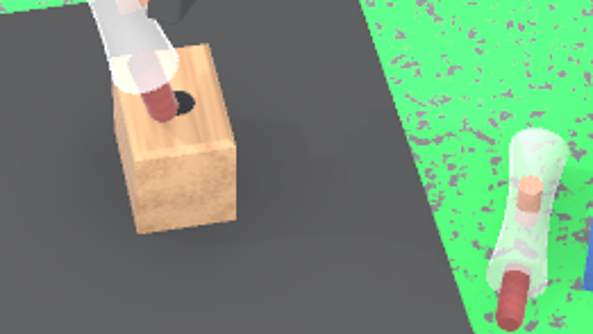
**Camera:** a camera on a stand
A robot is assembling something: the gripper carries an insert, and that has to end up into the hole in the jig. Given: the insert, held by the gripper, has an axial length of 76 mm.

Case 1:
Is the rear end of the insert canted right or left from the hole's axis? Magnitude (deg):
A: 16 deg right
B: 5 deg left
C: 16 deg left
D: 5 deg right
C
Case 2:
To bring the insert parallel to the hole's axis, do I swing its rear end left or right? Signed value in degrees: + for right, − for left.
16
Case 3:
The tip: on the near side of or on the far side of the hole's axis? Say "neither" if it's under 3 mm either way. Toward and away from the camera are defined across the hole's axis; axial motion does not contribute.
Near side
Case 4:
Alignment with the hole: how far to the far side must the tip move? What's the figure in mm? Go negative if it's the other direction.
6.1
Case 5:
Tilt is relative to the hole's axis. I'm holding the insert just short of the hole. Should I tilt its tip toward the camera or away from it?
Away from the camera.
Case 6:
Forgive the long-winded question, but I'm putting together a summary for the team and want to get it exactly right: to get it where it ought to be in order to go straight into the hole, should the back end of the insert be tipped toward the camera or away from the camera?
Toward
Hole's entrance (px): [177, 102]
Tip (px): [165, 113]
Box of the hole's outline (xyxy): [161, 91, 193, 114]
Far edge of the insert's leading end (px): [165, 104]
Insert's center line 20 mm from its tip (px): [144, 65]
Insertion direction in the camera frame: [0.02, 0.76, 0.66]
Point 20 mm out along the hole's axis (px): [176, 54]
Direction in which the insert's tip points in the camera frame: [0.30, 0.75, 0.60]
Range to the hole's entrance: 69.7 cm
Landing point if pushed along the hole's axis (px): [165, 118]
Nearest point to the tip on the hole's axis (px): [177, 97]
